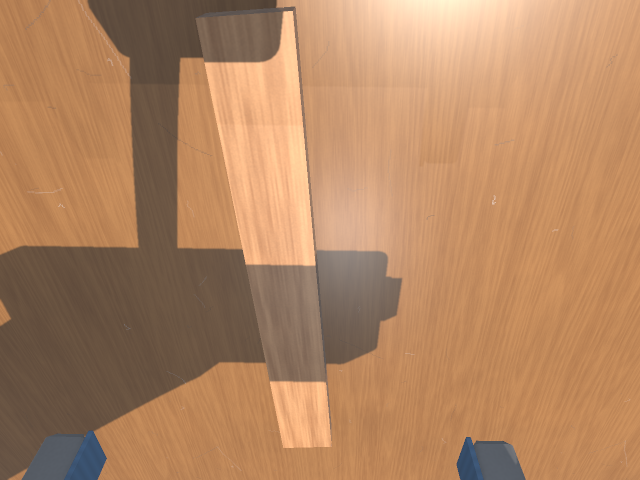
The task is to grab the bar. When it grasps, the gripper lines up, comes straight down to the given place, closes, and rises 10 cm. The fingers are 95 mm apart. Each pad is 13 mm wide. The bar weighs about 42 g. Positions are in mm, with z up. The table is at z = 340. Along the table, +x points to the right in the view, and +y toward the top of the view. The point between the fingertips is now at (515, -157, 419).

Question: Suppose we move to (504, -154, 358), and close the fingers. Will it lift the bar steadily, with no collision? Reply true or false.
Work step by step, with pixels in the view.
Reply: Open fingertips: (140, 286) and (390, 290)
Their height above the table: 18 mm
Way in: clear.
Between the pads: nothing. They close 6 mm short of it.
Answer: false

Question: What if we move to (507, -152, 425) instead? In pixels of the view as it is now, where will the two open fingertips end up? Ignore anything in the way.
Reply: (50, 458) and (436, 465)
